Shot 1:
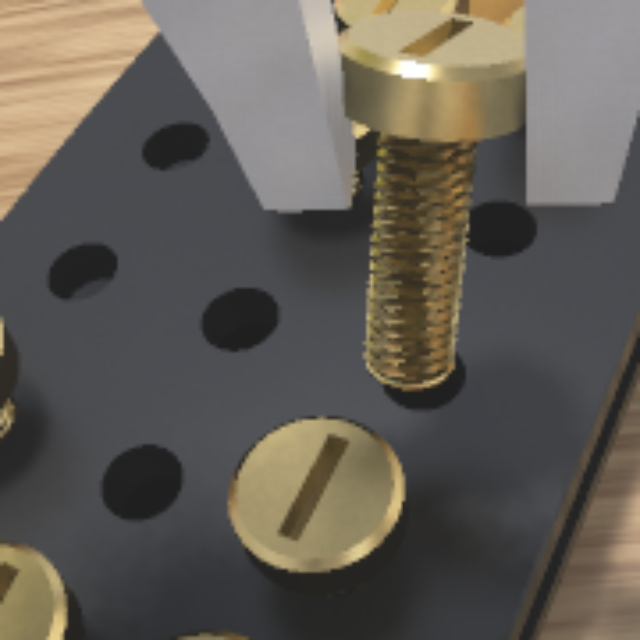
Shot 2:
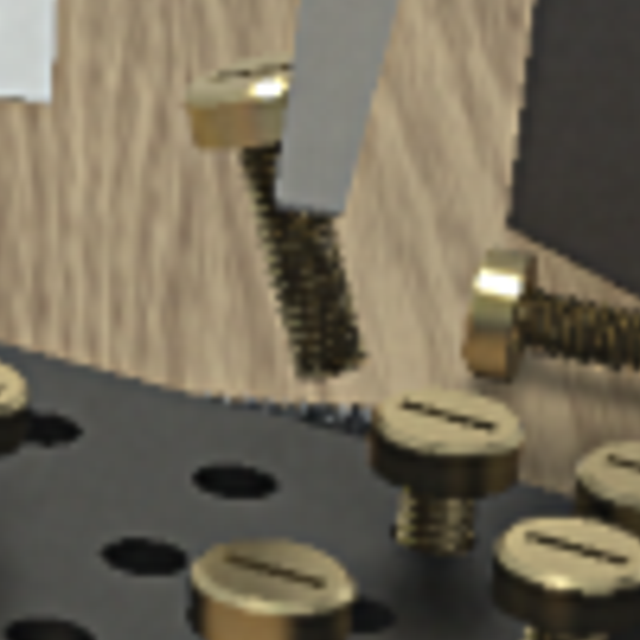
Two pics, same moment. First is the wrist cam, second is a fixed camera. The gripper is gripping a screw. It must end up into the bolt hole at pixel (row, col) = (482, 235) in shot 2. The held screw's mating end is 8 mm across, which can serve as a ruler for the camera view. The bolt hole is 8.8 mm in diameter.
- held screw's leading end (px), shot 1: (408, 365)
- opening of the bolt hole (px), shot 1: (423, 375)
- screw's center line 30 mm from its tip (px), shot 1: (437, 41)
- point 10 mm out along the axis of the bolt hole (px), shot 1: (417, 315)
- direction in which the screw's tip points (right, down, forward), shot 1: [-0.12, 0.76, 0.64]
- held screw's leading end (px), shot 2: (331, 368)
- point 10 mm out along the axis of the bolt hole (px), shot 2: (244, 390)
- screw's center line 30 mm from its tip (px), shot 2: (256, 76)
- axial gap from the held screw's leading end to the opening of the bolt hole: 13.5 mm
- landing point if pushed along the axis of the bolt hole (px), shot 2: (318, 492)
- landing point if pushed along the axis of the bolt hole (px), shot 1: (418, 444)
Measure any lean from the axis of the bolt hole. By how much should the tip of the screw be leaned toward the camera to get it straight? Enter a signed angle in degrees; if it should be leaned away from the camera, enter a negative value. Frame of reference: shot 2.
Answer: -7°
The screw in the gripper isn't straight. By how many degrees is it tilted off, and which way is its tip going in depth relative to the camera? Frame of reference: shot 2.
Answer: 7°, tip toward the camera
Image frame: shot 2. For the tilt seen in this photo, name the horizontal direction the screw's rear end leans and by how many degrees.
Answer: Left, 20°
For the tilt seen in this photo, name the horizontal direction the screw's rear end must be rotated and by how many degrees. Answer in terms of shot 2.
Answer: Right, 20°
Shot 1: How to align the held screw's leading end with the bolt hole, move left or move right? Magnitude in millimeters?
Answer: right, 1.3 mm
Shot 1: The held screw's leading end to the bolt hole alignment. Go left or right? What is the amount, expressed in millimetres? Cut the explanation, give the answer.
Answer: right, 1.3 mm
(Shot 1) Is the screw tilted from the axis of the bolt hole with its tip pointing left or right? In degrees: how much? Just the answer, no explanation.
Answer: left, 9°
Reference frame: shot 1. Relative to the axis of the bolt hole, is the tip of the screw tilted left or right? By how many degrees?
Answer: left, 9°
